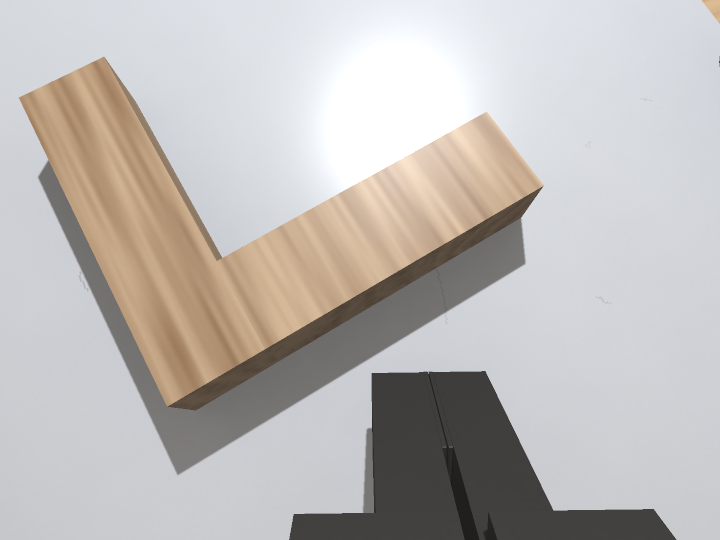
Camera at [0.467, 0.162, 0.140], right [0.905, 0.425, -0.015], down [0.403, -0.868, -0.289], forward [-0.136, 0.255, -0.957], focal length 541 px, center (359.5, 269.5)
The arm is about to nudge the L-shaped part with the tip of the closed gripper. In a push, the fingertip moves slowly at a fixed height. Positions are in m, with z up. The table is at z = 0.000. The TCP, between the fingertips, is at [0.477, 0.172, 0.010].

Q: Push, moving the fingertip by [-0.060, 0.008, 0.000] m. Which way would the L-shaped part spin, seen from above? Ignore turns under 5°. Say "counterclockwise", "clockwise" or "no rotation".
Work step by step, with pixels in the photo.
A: The push goes from [427, 413] to [218, 277].
In the photo, it goes mostly left.
The center of mass is at [254, 232].
The push's line passes below the center of mass.
Pushing left, below the center of mass, turns it clockwise.
Answer: clockwise
